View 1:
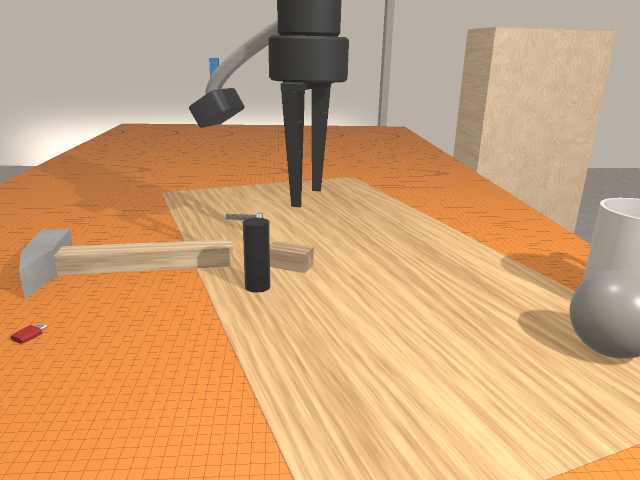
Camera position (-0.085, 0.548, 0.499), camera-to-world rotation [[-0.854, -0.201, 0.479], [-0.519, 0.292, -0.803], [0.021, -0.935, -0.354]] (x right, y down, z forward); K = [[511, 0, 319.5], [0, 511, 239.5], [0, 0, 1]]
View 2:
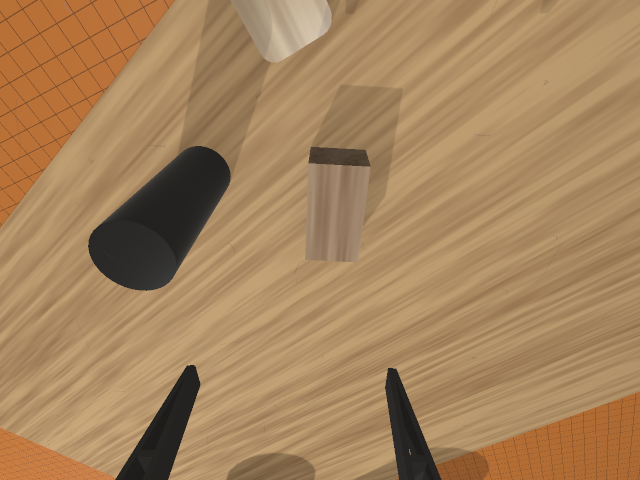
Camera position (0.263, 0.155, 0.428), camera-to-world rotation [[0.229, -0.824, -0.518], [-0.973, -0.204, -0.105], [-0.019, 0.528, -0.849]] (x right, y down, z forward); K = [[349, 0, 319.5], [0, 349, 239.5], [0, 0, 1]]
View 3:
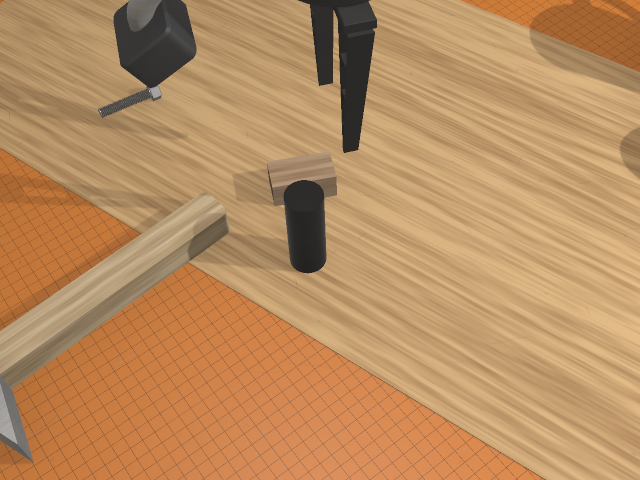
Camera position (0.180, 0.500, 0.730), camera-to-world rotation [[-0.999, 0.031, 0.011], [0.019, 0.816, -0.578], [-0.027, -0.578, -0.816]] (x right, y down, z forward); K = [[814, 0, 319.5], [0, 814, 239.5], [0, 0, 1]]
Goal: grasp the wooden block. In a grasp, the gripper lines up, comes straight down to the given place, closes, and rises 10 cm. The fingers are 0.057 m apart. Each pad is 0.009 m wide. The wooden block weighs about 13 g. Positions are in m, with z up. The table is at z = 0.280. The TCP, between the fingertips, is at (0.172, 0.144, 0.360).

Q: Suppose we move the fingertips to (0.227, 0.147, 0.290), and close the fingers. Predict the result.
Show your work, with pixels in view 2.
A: Open fingertips: (253, 132) and (399, 132)
Their height above the table: 0.010 m
Way in: clear.
Between the pads: nothing. They close 0.004 m to the side of it.
Answer: The fingers miss it, and close on air.

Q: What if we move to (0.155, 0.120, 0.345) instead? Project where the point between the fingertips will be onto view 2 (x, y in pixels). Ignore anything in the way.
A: (347, 379)

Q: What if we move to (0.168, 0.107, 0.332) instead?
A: (387, 336)

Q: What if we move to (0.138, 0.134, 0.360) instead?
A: (299, 440)
